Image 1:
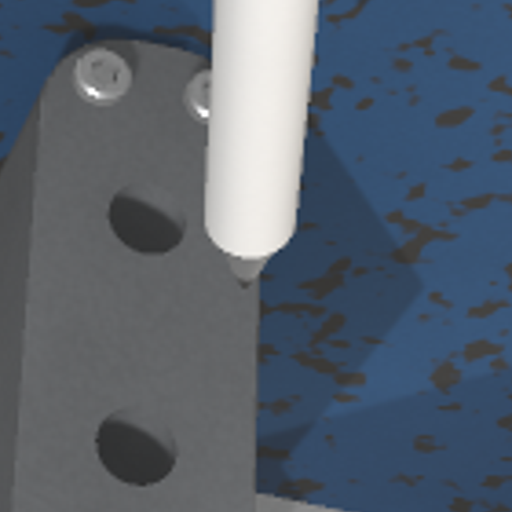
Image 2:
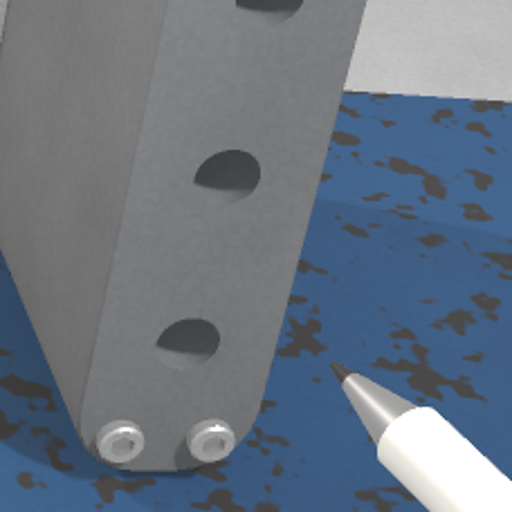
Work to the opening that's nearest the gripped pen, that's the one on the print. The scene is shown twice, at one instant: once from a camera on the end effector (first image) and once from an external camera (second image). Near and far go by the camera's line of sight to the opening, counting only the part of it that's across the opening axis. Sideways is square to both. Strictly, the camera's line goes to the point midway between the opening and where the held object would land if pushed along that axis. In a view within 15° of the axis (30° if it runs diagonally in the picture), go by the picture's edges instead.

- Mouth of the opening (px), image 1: (136, 446)
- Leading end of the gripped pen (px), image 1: (244, 285)
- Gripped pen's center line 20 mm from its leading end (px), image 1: (254, 162)
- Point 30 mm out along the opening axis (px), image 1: (238, 299)
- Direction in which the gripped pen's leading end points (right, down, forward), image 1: [-0.01, 0.51, 0.86]
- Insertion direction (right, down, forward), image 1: [-0.28, 0.49, 0.83]
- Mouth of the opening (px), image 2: (227, 177)
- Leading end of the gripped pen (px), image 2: (333, 364)
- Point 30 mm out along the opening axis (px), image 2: (329, 350)
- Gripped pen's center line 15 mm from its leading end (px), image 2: (433, 461)
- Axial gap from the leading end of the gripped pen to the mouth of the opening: 31.5 mm
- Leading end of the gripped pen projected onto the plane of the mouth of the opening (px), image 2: (225, 182)
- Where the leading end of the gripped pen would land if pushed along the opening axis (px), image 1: (137, 440)
